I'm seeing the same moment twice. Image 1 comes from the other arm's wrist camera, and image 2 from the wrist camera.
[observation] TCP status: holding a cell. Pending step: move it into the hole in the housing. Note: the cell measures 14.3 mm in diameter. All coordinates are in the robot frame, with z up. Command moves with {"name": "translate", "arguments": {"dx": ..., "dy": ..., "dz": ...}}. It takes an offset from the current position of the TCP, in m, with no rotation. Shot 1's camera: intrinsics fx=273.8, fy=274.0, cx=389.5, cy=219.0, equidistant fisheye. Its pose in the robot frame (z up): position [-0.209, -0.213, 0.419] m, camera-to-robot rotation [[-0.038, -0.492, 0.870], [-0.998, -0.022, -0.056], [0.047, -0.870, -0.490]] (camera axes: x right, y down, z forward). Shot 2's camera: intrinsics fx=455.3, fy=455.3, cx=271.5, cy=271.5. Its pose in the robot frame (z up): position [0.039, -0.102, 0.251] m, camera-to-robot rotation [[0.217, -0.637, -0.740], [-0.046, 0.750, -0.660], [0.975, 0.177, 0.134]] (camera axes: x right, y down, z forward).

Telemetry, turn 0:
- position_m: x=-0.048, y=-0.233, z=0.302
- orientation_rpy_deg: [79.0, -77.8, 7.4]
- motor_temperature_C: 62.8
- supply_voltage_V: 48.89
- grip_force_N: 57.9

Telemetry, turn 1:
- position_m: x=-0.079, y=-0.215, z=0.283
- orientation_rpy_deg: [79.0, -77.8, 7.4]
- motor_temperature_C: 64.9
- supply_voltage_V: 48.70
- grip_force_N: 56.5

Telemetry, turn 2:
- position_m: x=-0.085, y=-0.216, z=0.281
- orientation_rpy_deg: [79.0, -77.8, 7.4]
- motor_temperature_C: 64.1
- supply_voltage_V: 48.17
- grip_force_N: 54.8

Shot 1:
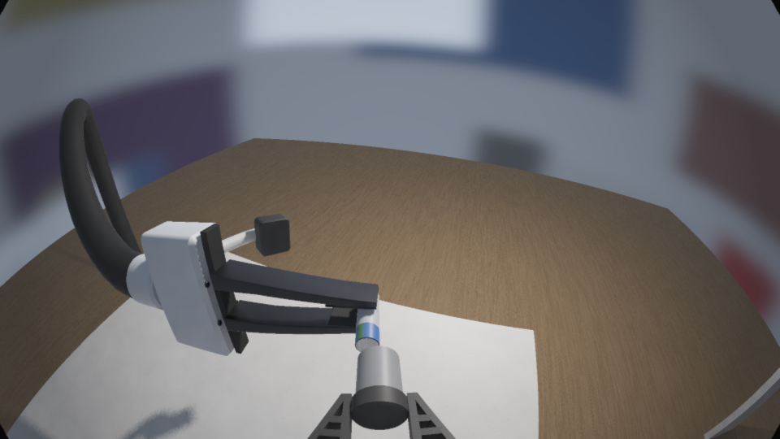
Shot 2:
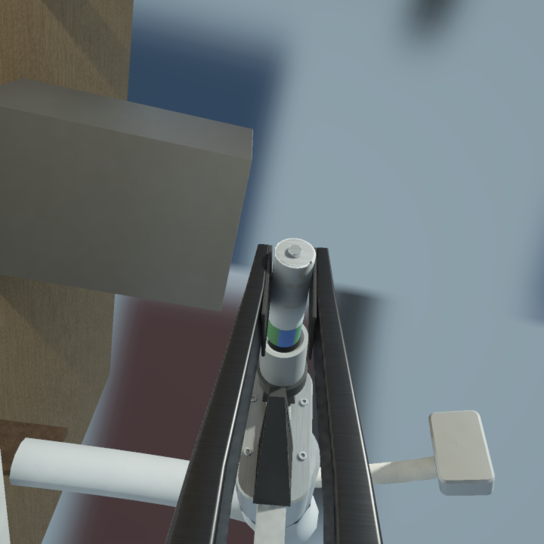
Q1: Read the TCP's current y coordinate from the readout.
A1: -0.216

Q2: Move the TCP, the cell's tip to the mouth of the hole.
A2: {"name": "translate", "arguments": {"dx": -0.011, "dy": -0.006, "dz": 0.003}}
